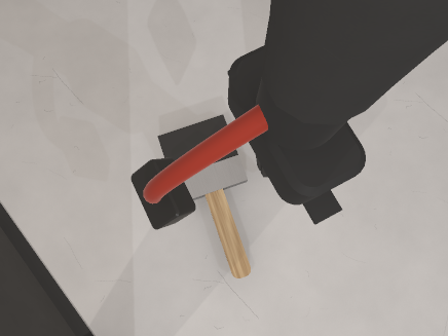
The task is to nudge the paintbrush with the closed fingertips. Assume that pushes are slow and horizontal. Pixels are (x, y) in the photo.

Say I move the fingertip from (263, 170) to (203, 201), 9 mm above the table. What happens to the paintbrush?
It slides, and turns clockwise by about 30° (seen from above).
